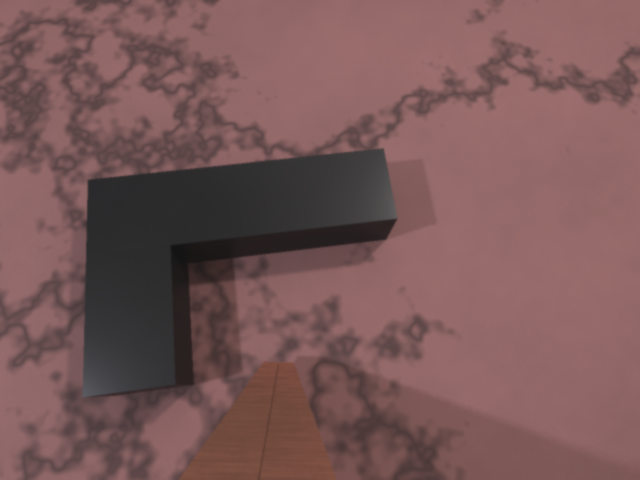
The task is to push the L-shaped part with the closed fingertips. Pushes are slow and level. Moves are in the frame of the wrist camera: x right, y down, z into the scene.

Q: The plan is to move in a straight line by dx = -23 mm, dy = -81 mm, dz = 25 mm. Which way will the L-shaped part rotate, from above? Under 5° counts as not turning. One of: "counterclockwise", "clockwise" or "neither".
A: counterclockwise

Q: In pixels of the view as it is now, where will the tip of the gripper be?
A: (230, 167)

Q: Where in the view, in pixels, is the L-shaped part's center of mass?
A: (216, 242)
